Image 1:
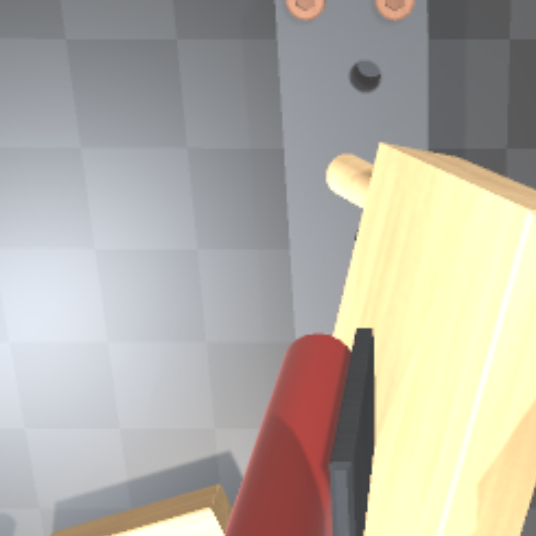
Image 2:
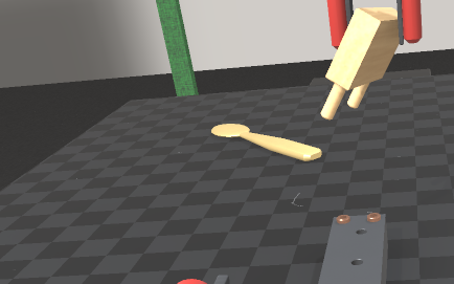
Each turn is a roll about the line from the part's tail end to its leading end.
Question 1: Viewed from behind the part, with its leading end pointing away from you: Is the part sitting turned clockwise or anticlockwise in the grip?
Clockwise
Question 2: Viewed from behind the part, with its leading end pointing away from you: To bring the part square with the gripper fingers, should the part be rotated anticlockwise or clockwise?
Anticlockwise
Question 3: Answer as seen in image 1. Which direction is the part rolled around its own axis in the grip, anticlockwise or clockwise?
Clockwise
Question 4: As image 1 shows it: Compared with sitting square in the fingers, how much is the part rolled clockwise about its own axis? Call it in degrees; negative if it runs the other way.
17
